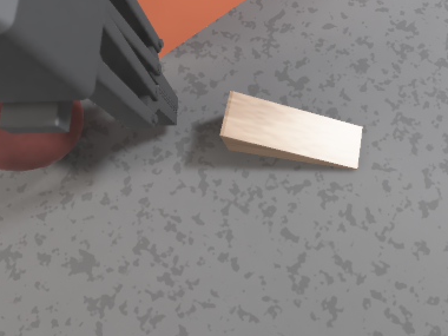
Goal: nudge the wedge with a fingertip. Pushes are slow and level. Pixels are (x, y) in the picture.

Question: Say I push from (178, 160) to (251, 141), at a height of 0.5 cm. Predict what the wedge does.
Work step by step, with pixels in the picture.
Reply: In the picture, it goes mostly right.
The center of mass is at (278, 131).
The push's line passes through the center of mass.
Pushing right, through the center of mass, slides it with almost no turn.
Answer: It slides along with almost no turn.
